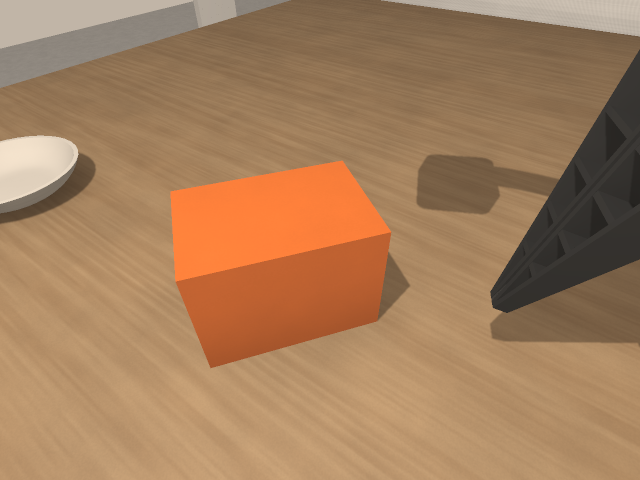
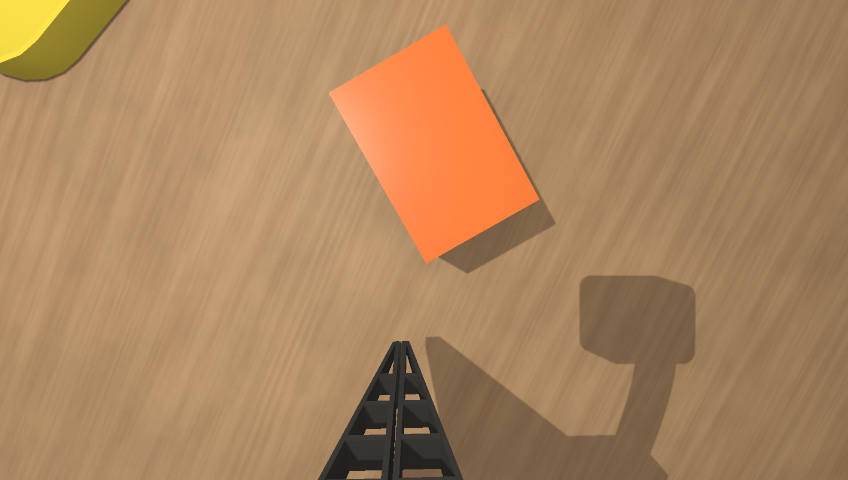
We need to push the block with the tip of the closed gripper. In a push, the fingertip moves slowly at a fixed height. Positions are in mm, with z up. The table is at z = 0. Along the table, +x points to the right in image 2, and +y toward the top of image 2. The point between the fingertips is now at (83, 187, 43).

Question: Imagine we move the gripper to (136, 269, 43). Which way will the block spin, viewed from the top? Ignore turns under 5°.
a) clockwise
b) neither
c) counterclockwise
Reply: c

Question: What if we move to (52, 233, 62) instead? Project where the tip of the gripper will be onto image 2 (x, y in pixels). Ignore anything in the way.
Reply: (326, 261)

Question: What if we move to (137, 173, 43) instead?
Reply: (504, 371)
